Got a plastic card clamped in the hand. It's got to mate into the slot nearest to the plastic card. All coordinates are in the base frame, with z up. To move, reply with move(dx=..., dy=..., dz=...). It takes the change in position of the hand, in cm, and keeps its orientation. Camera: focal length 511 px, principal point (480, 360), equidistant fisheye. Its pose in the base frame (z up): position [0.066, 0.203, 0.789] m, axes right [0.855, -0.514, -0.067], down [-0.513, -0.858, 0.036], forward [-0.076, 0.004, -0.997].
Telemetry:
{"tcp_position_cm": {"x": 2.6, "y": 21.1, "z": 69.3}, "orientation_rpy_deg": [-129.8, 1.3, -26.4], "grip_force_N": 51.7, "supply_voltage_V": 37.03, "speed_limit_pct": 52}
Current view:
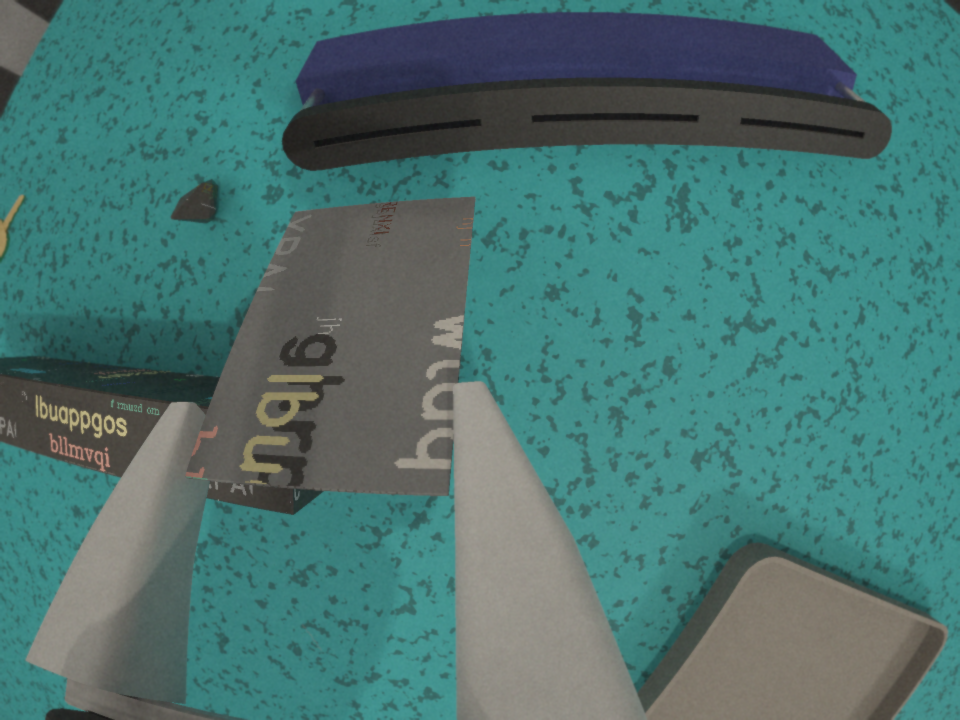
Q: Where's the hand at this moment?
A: {"x": 2.6, "y": 21.1, "z": 69.3}
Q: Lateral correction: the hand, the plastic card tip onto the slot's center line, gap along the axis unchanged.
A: move(dx=0.4, dy=0.4, dz=0.6)
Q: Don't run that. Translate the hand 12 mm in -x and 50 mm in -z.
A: move(dx=-1.2, dy=0.0, dz=-5.0)
